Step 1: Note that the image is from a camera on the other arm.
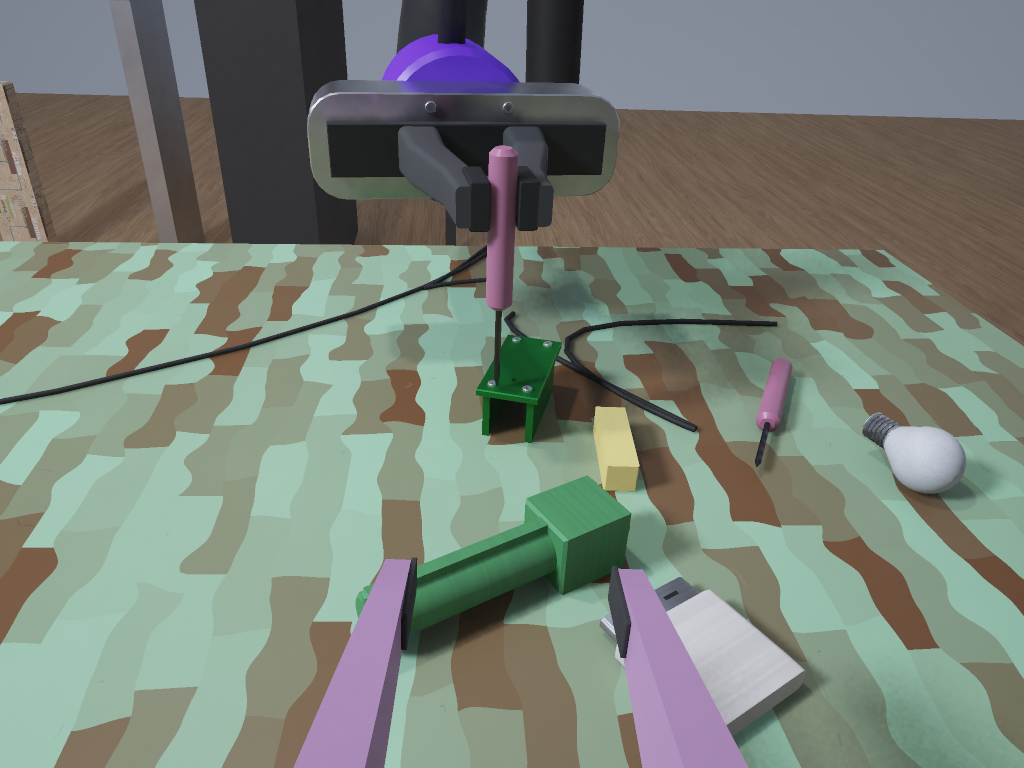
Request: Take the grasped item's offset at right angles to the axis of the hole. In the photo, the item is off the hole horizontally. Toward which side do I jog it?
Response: The right side

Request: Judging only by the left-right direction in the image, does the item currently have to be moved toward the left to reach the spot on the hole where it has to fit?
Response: No

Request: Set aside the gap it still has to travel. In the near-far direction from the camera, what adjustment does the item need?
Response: Move it farther from the camera.

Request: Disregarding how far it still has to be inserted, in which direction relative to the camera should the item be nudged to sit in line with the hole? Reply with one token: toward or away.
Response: away

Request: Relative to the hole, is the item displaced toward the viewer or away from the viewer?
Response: Toward the viewer
